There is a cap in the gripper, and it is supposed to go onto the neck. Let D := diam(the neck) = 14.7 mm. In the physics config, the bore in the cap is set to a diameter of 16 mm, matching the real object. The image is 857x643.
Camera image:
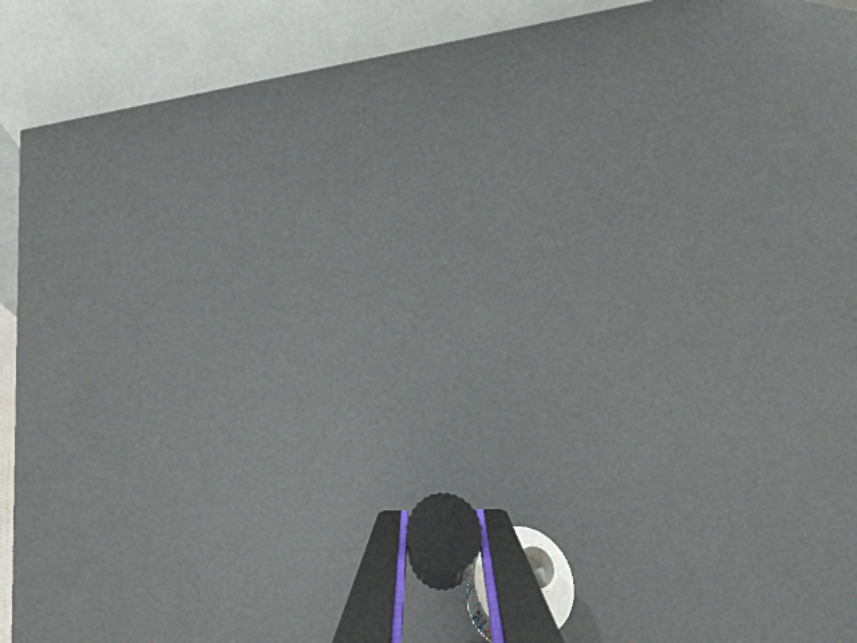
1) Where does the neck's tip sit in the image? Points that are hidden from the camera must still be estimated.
(535, 566)

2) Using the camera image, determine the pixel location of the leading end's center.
(441, 551)

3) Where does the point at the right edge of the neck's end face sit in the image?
(558, 566)

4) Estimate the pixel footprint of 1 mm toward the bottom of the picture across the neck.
3.6

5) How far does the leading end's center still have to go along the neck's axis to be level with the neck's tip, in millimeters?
8.4 mm

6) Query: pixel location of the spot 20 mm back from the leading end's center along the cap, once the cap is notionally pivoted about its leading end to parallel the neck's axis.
(443, 534)

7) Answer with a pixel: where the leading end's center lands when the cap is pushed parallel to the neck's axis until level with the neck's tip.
(441, 557)

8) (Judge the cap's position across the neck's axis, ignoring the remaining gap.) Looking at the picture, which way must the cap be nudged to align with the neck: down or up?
Down

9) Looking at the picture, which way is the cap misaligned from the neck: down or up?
Up
